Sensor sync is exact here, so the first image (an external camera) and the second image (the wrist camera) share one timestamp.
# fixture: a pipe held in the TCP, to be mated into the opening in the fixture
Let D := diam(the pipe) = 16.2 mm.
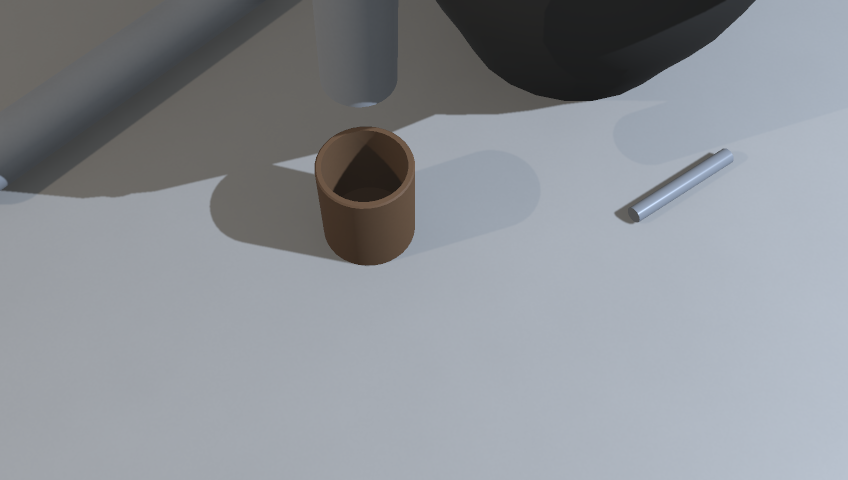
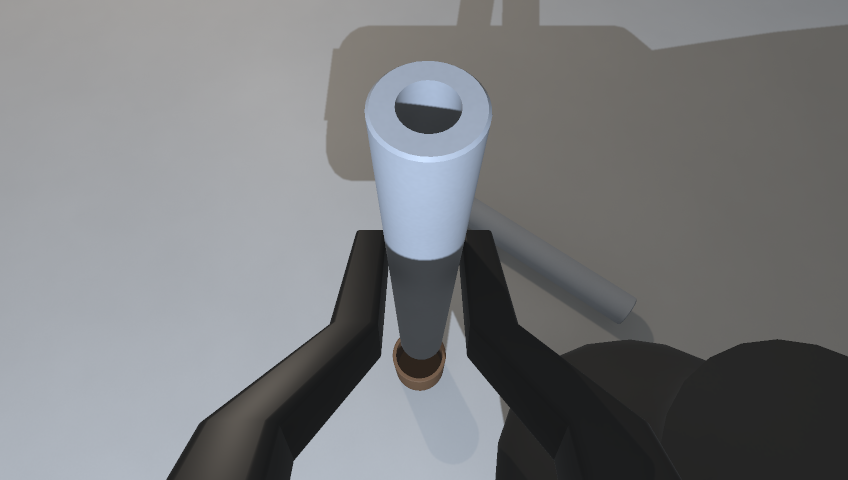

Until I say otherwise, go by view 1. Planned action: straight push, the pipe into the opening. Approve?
Yes. It's lined up and straight, so slide it straight in.
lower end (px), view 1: (358, 77)
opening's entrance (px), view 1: (364, 165)
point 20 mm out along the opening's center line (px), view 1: (360, 112)
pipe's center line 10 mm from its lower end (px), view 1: (357, 43)
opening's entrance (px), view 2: (419, 354)
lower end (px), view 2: (421, 338)
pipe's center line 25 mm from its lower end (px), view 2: (421, 322)
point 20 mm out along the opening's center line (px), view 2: (418, 344)
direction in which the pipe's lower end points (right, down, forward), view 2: [-0.01, 0.41, 0.91]
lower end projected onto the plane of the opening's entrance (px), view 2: (421, 354)
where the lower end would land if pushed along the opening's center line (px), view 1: (365, 161)
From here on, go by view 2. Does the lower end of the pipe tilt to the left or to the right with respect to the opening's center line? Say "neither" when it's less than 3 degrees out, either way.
neither
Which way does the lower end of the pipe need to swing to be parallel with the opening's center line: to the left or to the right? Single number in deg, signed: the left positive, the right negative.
-1
